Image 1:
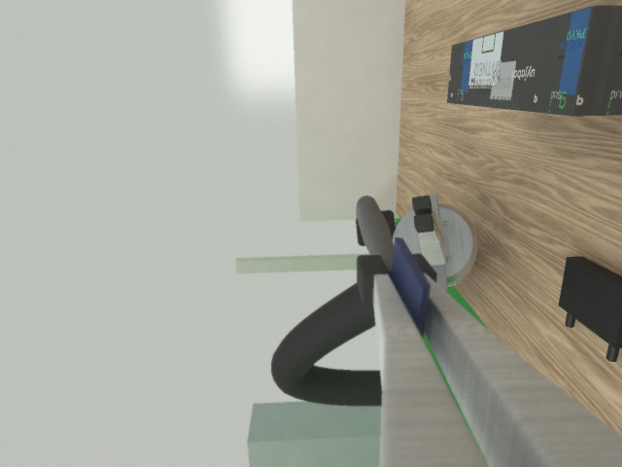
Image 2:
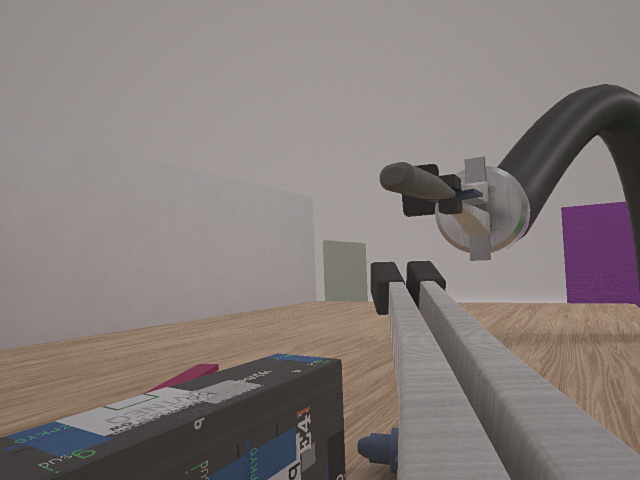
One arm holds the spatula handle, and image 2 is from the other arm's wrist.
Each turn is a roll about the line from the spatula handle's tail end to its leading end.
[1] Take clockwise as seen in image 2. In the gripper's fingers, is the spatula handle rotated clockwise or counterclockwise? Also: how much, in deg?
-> 4° counterclockwise
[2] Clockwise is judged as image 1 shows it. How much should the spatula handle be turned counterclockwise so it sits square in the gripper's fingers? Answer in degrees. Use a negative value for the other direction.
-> 4
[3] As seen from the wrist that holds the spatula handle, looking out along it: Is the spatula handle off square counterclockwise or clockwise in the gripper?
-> Clockwise
